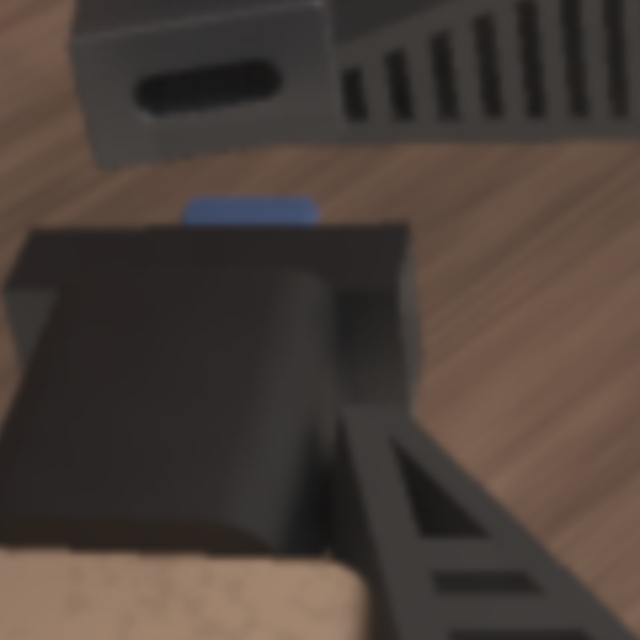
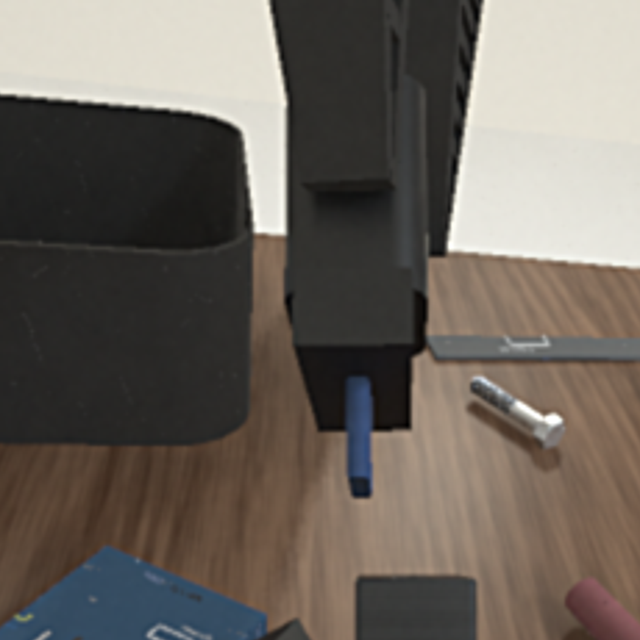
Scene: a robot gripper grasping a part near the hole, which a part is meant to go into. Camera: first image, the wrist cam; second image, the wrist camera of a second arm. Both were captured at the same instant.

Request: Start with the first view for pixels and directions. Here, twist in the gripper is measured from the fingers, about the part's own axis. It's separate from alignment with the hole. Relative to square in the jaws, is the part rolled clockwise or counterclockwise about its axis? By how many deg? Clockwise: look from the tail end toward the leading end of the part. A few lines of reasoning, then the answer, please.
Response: Across its leading end, its midline runs from (189, 210) to (315, 208)
Square in the fingers, that would run from (189, 198) to (315, 220)
So it's rolled about 12° counterclockwise
Answer: 12° counterclockwise

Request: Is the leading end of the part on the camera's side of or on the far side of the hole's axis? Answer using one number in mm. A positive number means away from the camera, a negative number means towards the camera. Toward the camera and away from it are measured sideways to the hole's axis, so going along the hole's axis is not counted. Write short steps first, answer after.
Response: The first view: leading end at (252, 209), hole at (207, 89)
The second view: leading end at (360, 488), hole at (411, 576)
Let g be the gap along the axis, d the offset away from the first view's camera, and s the offset to the right in the first view
s ≈ 4.6 mm
In the first view it looks 11.4 mm out along the axis: 0.47 g + 0.88 d - 0.02 s = 11.4
In the second view it looks 12.1 mm out along the axis: 1.0 g - 0.02 s = 12.1
Solving: g = 12.2 mm, d = 6.5 mm
Answer: +6.5

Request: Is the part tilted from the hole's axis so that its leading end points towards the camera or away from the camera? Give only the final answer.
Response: Towards

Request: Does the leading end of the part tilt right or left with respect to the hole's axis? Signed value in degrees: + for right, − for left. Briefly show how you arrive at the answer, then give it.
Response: Leading end at (252, 209)
50 mm back along its center line: (137, 578)
If it were straight, that would be at (254, 571)
The difference has a component of 117.0 px left
At about 13.55 px/mm, that's 117.0 / 13.55 = 8.6 mm
Its tail end leans asin(8.6 / 50) = 10° that way, so its leading end points right
Answer: +10
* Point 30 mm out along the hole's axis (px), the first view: (200, 254)
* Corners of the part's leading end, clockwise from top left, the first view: (187, 197), (314, 195), (317, 221), (191, 222)
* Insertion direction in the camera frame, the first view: [0.05, -0.54, 0.84]
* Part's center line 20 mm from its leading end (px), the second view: (359, 350)
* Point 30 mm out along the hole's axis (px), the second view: (410, 363)
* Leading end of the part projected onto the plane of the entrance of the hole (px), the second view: (360, 577)
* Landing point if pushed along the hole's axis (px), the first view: (251, 146)
